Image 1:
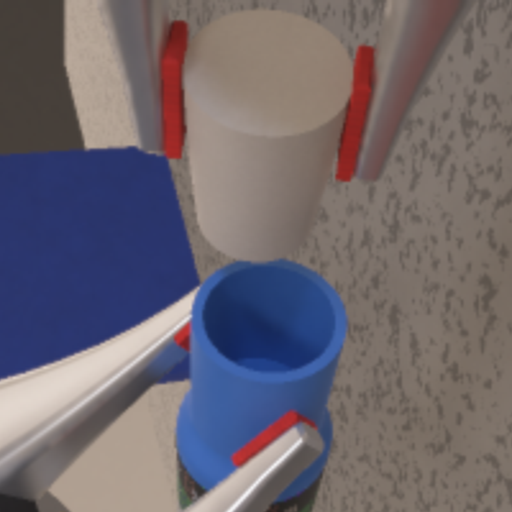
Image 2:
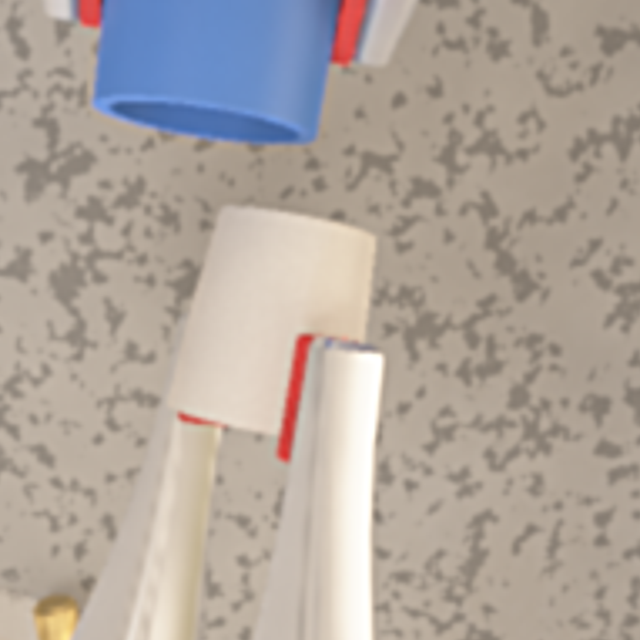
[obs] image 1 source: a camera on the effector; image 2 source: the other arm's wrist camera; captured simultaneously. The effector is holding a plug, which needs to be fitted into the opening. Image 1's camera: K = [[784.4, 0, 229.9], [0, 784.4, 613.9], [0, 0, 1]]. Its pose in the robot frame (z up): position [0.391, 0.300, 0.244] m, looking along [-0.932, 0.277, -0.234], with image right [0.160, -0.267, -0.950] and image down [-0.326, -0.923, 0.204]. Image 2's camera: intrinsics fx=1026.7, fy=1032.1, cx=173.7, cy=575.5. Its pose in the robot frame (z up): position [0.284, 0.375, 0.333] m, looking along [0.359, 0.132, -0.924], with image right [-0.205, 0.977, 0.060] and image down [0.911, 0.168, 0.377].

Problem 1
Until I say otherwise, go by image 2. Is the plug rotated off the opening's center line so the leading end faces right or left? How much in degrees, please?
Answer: right, 3 degrees
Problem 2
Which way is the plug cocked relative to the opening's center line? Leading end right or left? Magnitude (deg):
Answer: right, 3 degrees
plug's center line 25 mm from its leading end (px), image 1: [268, 76]
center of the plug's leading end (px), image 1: [255, 214]
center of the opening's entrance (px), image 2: [204, 122]
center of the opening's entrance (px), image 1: [269, 317]
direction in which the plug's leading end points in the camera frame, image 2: [0.19, -0.95, -0.25]
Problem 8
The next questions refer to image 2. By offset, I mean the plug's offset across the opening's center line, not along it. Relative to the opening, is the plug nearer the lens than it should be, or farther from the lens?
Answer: Farther
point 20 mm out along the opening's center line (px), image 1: [281, 226]
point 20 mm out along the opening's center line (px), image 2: [181, 288]
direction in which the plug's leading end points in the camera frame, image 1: [-0.04, 0.31, 0.95]
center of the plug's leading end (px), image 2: [298, 223]
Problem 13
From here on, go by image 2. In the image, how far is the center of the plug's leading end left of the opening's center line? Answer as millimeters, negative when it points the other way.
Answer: -13.6
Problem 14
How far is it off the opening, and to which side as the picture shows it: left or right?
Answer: 13.6 mm to the right
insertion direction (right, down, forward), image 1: [-0.05, 0.35, 0.93]
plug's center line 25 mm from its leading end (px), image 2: [257, 415]
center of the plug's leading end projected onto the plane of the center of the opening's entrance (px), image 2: [311, 141]
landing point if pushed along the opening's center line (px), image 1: [251, 258]
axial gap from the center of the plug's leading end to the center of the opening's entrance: 9.9 mm
